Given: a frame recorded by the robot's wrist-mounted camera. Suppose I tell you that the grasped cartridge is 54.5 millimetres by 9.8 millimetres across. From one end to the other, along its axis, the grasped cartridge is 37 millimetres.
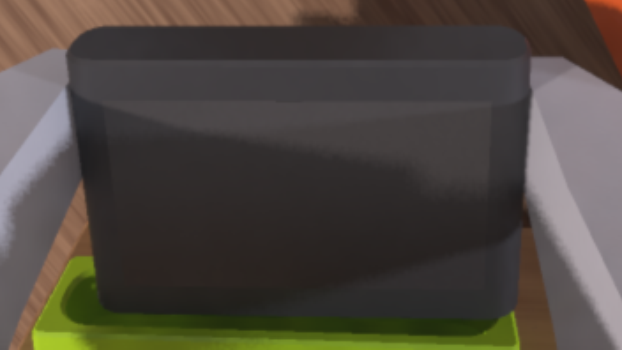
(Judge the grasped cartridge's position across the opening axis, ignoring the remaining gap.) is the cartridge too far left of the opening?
no
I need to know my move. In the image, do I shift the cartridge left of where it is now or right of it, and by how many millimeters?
Left of it, 3.7 mm
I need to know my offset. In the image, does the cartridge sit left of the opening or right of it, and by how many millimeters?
Right of it, 3.7 mm
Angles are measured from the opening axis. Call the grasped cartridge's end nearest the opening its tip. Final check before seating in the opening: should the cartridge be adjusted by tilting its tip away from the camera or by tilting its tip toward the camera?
It should be adjusted by tilting its tip 5° toward the camera.
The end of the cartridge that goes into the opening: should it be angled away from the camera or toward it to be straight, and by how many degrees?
Toward the camera, 5°
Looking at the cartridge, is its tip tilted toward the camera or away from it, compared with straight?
away
